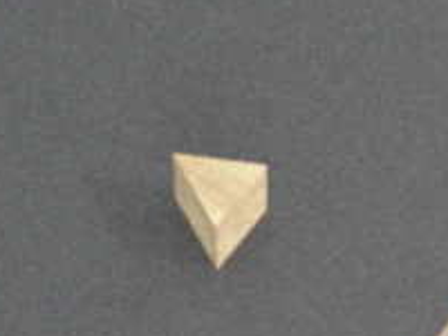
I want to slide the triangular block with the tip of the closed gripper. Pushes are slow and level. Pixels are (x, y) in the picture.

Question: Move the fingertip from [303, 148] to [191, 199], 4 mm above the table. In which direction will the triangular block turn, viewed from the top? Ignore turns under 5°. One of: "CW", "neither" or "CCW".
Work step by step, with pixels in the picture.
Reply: In the picture, it goes mostly left.
The center of mass is at [219, 204]. Projected to the push's height, it's at [219, 220].
The push's line passes above the center of mass.
Pushing left, above the center of mass, turns it counterclockwise.
Answer: CCW
